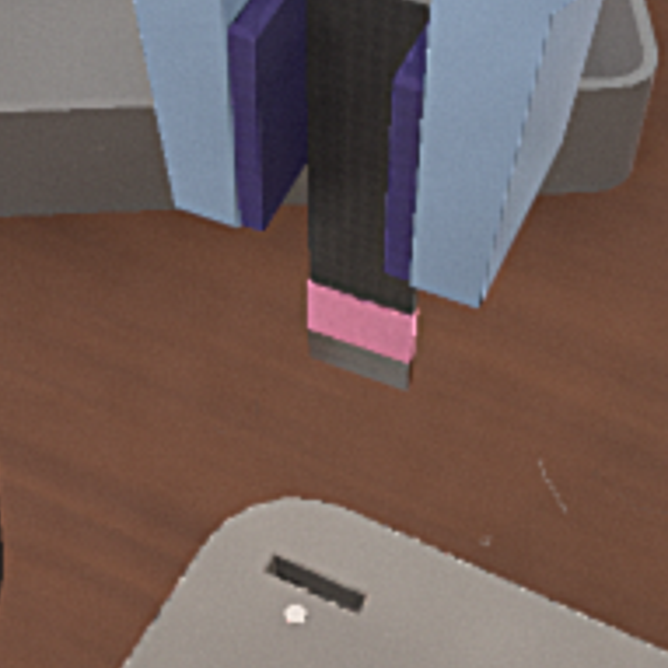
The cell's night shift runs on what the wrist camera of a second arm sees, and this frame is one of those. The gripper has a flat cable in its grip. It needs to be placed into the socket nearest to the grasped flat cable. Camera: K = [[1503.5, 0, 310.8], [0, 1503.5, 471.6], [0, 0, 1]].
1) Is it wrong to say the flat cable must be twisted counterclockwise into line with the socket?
Yes
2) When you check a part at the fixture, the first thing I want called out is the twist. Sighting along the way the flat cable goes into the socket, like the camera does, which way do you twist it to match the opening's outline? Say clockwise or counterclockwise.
clockwise
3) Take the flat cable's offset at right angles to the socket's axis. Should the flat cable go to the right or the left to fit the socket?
It should go to the left.
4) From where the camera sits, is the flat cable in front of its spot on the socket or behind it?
behind
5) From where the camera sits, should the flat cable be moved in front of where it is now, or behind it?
in front
